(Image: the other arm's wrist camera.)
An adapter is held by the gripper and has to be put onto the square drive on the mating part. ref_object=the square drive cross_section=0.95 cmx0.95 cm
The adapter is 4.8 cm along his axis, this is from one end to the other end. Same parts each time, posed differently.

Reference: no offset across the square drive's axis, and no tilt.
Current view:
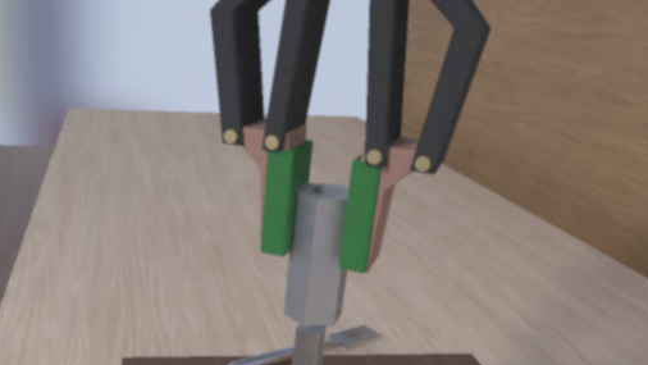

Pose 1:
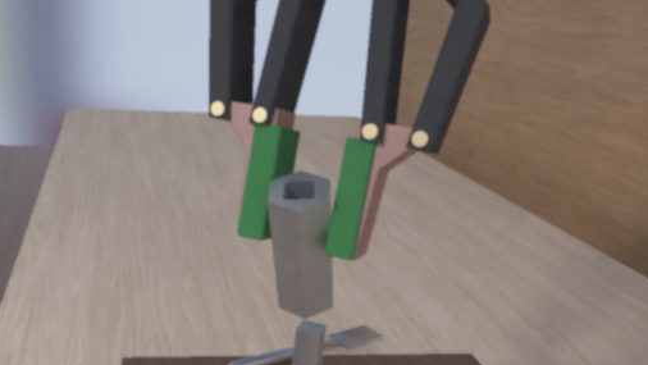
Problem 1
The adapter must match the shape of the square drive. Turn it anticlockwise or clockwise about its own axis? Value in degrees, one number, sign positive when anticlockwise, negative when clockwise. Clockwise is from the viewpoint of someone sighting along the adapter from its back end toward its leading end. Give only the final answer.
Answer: -15.9
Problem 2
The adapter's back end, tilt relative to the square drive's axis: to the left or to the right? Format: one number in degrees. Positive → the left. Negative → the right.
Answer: 6.9
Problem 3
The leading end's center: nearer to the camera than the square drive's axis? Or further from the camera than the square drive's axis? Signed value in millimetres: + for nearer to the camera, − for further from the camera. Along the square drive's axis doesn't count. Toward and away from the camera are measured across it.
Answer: 4.3
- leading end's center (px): (306, 297)

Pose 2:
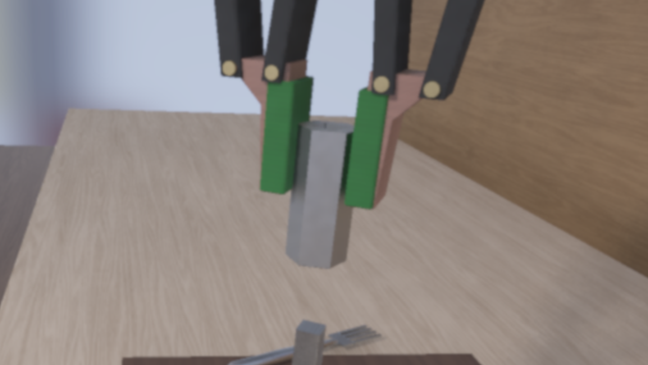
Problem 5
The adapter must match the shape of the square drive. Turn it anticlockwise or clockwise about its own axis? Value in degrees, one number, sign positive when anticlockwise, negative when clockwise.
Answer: 16.6
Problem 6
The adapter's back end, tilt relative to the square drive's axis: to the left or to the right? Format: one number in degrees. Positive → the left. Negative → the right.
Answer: 0.0
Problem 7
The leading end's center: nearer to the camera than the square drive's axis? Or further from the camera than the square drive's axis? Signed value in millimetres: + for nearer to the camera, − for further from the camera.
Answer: -1.7
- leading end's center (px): (315, 257)

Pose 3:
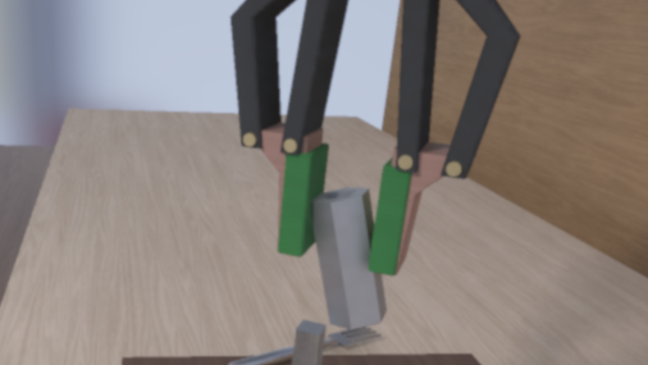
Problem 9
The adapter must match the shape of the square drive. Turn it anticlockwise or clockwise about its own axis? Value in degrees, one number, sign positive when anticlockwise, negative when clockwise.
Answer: 0.0
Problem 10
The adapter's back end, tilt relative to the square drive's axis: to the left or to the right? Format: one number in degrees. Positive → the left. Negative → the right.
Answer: 15.6
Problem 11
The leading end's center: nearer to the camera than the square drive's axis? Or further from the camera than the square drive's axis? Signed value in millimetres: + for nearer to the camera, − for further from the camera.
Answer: -4.1
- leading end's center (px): (358, 317)

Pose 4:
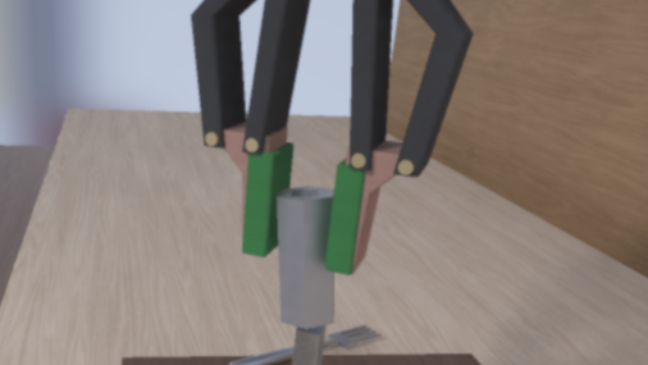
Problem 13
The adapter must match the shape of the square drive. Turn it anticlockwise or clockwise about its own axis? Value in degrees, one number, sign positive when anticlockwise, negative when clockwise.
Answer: -13.2
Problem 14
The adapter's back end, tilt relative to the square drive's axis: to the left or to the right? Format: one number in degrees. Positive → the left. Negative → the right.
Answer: 6.6
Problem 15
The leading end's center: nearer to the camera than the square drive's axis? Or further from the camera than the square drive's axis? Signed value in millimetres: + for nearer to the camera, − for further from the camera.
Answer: -0.8
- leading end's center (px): (307, 317)

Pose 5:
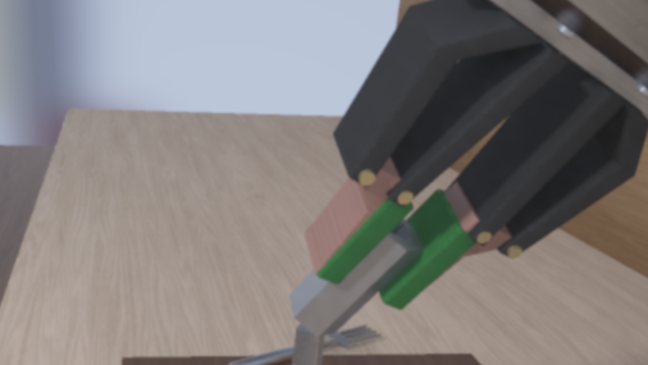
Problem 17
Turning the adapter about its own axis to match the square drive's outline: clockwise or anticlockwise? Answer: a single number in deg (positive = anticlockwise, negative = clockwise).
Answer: -35.9
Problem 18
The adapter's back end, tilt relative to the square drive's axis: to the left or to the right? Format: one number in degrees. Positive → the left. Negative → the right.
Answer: -31.5
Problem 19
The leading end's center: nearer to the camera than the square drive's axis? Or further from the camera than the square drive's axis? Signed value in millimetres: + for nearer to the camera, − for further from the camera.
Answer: 1.5
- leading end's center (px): (311, 314)

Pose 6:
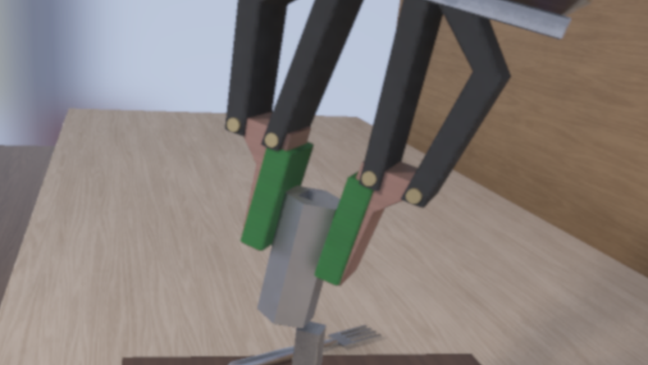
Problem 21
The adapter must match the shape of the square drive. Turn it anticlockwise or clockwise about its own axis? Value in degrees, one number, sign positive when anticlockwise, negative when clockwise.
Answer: 4.2
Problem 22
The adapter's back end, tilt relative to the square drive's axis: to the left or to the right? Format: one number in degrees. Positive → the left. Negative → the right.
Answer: -7.9
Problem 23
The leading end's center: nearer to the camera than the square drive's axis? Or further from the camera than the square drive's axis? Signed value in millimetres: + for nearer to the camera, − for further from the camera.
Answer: -3.1
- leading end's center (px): (285, 313)

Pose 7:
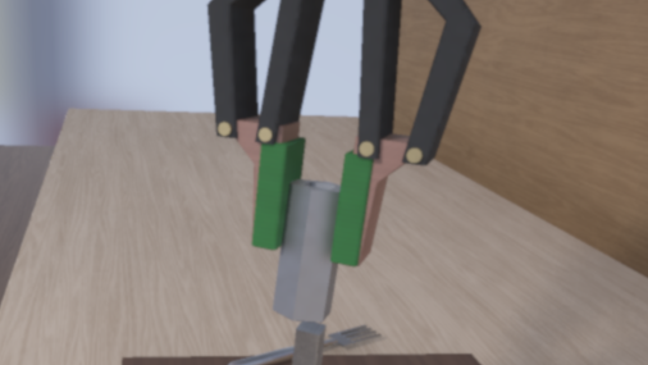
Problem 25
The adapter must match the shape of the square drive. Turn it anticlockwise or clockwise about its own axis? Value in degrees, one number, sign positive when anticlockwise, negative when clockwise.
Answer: 0.0
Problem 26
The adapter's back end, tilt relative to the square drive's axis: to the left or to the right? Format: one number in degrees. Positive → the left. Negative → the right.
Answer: -2.1
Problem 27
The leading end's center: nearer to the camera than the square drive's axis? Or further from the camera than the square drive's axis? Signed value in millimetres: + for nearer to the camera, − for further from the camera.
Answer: 1.6
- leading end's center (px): (301, 312)
